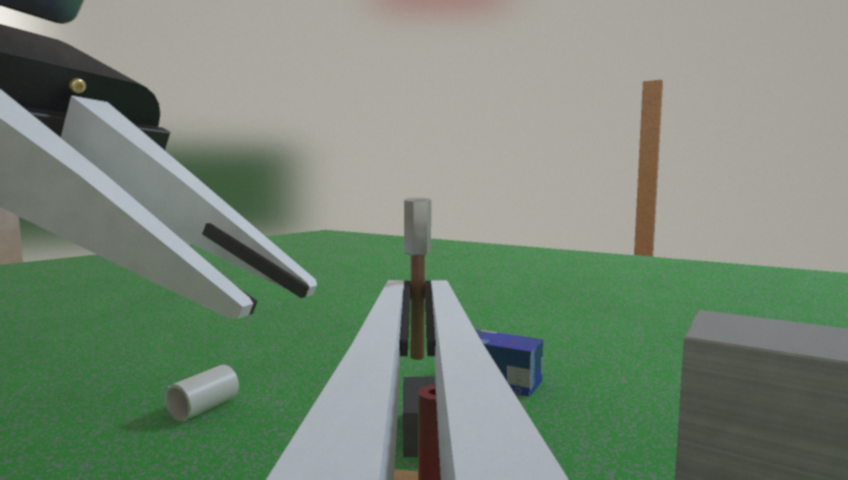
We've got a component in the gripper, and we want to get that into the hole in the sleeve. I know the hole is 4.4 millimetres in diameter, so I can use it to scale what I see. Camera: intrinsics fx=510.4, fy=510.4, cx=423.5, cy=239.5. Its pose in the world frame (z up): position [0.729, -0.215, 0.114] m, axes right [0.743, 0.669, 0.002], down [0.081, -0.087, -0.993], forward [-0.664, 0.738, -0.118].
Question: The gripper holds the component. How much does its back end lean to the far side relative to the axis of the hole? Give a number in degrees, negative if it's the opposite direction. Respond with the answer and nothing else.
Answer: -3

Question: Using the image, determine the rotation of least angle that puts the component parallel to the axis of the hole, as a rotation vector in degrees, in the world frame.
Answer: [-2, -2, 0]

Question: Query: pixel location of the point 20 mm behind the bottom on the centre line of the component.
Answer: [417, 291]

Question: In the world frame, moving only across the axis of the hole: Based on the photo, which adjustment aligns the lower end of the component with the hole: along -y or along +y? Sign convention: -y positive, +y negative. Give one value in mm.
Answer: -3.6

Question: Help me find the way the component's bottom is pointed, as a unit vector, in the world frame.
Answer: [-0.04, 0.04, -1.00]

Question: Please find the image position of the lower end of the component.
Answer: [417, 357]

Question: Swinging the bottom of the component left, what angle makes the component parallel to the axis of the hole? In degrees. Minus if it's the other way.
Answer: 0

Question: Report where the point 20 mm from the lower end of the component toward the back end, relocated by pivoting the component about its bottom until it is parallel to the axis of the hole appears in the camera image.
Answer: [417, 290]

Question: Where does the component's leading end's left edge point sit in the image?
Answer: [410, 357]

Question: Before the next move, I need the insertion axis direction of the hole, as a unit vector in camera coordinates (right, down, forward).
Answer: [0.00, 0.99, 0.12]

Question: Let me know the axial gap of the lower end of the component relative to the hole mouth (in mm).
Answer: 10.6

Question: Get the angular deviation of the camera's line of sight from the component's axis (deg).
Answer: 67

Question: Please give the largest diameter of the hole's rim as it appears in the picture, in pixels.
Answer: 15

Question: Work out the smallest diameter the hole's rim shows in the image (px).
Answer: 6

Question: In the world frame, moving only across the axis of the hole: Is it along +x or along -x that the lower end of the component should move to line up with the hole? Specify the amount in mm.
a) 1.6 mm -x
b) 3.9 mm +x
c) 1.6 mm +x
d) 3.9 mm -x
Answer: b

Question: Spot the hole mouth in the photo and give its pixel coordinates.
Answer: [435, 391]

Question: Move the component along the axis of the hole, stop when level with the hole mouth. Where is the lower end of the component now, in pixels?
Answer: [417, 391]

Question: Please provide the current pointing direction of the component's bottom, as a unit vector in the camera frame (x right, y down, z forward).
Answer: [-0.01, 0.99, 0.17]
